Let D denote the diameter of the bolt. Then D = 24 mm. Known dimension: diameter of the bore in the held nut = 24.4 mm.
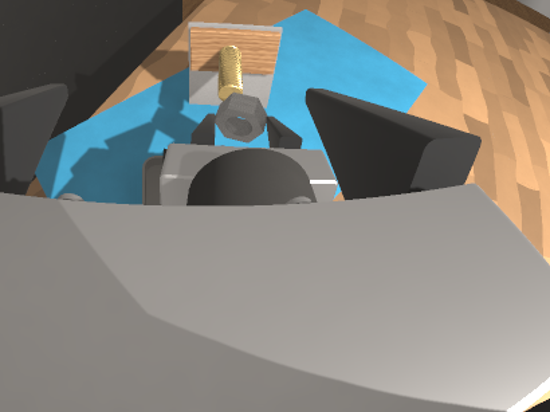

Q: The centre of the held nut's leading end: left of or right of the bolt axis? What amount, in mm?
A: right, 11.9 mm
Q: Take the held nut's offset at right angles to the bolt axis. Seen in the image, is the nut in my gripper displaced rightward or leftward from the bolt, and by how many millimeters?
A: Rightward, 11.9 mm
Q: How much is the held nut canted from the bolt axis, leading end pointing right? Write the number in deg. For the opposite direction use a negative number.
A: 14.1
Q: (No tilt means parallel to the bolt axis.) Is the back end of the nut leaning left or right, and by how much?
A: Left, 14.1°
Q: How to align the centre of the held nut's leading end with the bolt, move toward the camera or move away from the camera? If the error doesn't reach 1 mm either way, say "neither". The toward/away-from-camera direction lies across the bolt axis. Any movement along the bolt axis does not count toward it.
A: toward
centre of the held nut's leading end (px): [243, 109]
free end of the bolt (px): [230, 94]
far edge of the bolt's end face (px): [230, 103]
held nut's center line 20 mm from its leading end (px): [238, 126]
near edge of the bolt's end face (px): [230, 86]
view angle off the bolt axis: 44.3°
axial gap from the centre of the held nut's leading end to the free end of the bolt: 17.1 mm
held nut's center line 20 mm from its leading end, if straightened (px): [244, 127]
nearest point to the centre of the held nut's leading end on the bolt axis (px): [230, 108]
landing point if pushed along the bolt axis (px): [243, 96]
